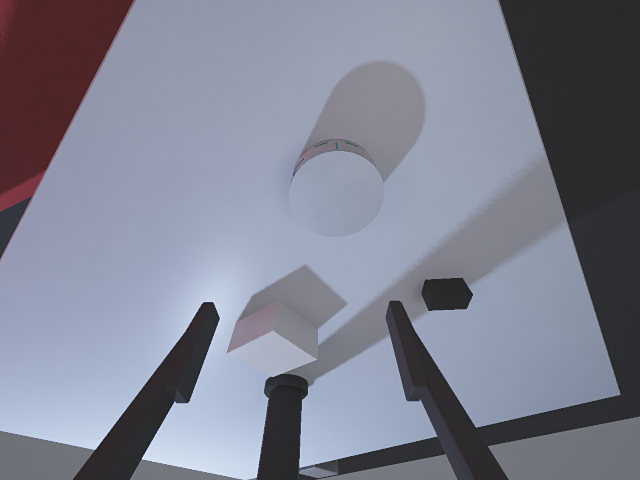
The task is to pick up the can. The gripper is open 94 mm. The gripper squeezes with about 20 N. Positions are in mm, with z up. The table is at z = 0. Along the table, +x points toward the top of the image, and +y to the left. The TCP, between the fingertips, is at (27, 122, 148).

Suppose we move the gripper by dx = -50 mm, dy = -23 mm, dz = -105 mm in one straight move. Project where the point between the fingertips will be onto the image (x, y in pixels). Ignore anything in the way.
(332, 254)

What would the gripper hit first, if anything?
Nothing

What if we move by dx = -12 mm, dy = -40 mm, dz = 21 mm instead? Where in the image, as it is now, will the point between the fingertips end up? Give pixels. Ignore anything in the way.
(377, 357)

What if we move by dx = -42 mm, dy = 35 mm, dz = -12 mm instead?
(255, 333)

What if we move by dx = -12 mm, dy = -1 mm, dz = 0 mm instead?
(304, 322)

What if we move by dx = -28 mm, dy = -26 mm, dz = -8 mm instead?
(345, 326)
